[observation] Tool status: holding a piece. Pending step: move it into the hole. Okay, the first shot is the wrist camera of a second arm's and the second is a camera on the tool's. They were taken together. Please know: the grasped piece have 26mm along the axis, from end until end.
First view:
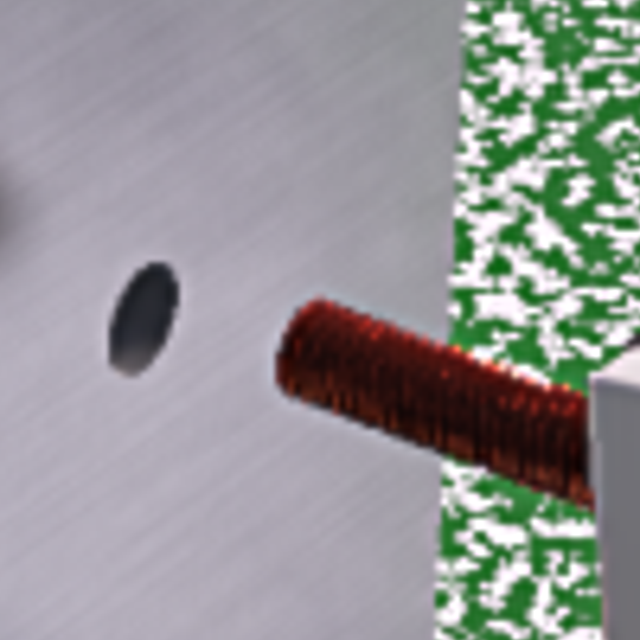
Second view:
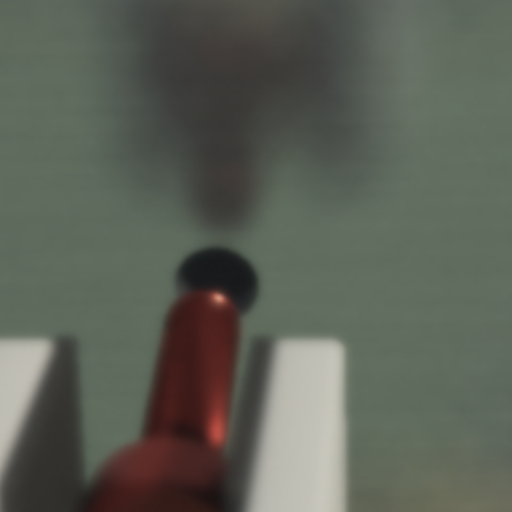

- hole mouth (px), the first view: (143, 319)
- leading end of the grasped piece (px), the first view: (303, 347)
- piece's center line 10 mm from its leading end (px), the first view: (488, 416)
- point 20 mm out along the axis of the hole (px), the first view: (510, 456)
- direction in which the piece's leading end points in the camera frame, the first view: [-0.87, -0.34, 0.35]
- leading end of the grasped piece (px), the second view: (203, 325)
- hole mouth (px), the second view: (216, 285)
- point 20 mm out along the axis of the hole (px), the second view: (190, 440)
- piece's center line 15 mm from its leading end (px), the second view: (181, 448)
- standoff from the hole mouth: 8.8 mm
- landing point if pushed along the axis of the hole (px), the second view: (214, 262)
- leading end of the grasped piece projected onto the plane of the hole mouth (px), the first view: (143, 287)

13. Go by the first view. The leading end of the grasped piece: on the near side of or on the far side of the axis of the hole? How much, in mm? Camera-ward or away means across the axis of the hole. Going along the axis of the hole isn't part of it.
1.0 mm to the near side

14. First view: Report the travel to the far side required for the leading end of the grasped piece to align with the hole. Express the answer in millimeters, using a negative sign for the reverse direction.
+1.0
